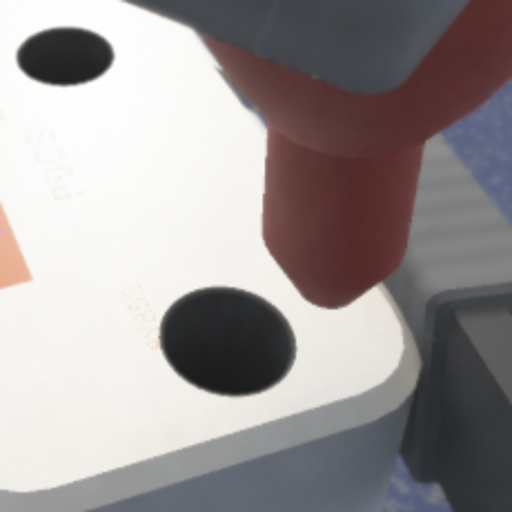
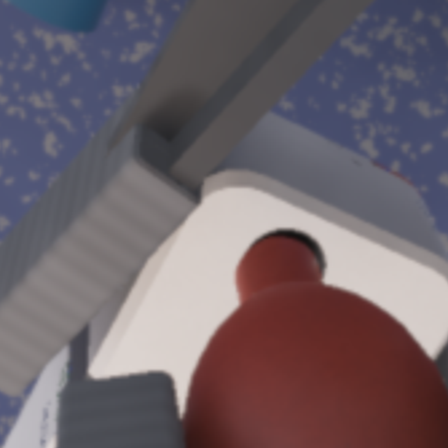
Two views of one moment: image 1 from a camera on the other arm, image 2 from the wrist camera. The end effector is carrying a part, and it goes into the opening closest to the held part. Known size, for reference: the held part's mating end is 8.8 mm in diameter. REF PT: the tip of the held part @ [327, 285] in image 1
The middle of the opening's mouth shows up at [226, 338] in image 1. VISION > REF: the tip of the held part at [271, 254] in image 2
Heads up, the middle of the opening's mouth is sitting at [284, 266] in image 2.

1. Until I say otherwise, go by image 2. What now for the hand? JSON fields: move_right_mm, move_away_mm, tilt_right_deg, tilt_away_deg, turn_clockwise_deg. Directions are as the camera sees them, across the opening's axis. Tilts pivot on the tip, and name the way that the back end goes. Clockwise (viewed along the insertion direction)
{"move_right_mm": 1.0, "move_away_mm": 6.1, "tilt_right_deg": -1, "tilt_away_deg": -2, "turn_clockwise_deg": 0}
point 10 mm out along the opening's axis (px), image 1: [236, 243]
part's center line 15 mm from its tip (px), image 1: [346, 112]
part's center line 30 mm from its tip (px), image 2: [312, 413]
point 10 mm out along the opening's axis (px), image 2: [293, 308]
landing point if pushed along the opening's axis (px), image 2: [264, 221]
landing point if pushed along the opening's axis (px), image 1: [313, 365]
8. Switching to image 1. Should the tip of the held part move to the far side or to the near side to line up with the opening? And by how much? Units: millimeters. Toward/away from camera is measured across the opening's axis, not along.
far side, 1 mm
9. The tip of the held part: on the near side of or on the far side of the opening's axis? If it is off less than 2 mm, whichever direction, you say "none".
none
